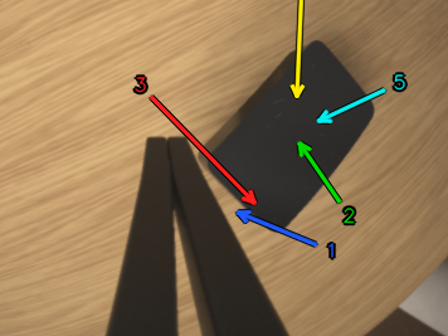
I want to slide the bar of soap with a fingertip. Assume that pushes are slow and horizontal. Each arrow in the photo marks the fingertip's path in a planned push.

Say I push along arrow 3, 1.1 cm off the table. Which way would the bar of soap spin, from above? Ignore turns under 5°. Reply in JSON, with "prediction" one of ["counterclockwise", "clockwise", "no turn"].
{"prediction": "counterclockwise"}
